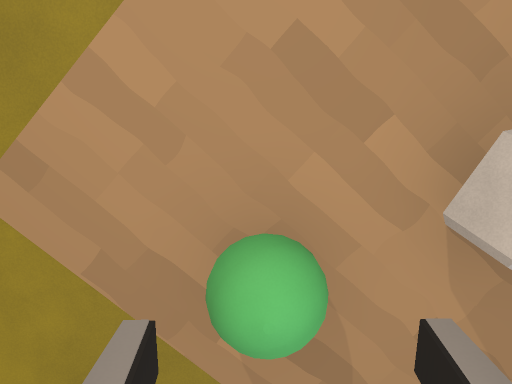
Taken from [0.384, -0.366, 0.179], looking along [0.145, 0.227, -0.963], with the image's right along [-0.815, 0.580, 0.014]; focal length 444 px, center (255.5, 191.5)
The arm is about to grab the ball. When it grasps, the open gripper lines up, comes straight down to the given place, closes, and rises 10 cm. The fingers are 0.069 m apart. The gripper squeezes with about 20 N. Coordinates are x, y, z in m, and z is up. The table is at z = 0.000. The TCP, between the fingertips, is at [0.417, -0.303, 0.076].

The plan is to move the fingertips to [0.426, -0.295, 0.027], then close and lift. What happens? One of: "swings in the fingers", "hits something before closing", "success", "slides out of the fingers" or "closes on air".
success
